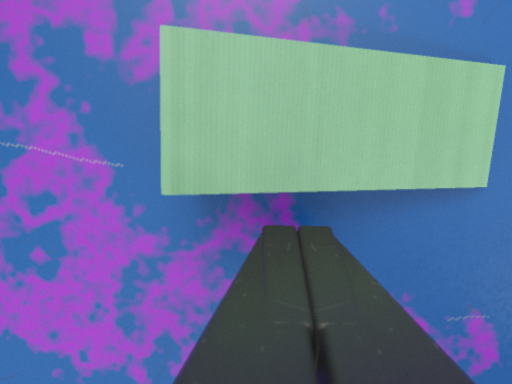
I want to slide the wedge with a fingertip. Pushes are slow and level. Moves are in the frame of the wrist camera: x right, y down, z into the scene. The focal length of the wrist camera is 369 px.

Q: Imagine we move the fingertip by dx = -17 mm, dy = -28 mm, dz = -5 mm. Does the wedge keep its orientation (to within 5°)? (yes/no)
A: no

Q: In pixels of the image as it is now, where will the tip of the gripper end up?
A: (229, 141)

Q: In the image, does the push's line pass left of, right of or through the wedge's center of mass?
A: Left of it
